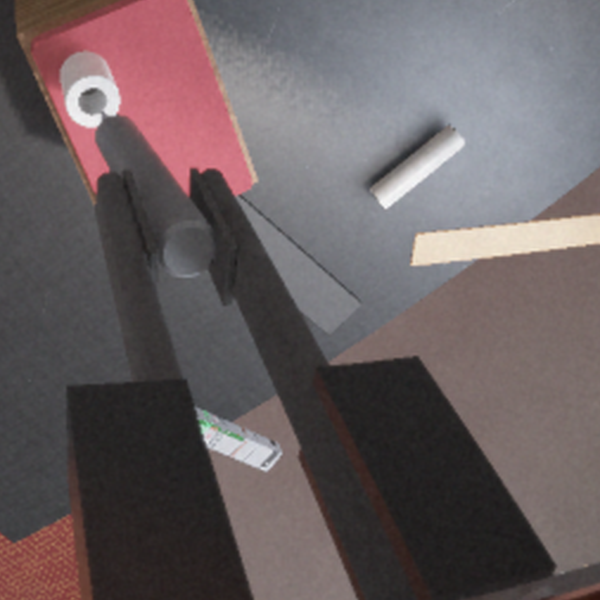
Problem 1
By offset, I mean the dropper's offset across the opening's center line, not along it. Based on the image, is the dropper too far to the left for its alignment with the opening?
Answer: No
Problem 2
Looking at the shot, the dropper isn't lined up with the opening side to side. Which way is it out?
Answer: Right
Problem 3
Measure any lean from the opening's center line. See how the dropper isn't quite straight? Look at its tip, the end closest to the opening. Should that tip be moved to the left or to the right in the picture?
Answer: Right
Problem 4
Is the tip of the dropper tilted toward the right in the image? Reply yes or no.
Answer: no
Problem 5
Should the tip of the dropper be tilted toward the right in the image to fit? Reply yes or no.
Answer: yes
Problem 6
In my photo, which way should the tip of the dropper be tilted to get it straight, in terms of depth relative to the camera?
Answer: Toward the camera
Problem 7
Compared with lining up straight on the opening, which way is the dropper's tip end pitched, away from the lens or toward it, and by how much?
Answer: Away from the lens, 3°
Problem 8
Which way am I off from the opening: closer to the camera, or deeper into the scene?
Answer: Closer to the camera.
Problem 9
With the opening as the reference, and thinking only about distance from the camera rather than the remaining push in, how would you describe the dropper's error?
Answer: Closer to the camera than the target
